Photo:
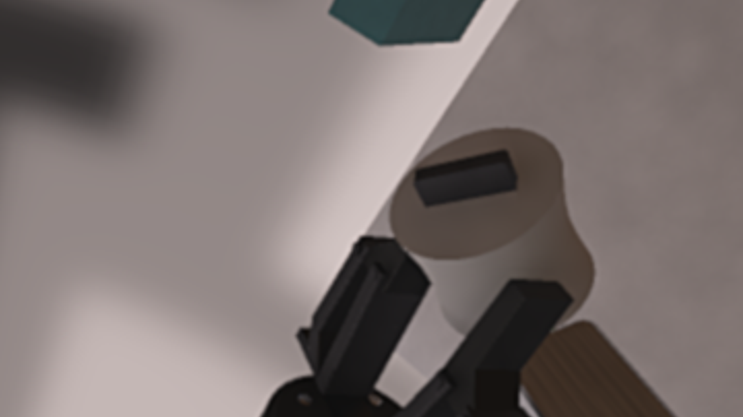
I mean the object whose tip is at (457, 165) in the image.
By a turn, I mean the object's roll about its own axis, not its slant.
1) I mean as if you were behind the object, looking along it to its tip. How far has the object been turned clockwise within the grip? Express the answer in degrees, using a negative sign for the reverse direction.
-32
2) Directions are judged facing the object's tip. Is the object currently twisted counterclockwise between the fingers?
No
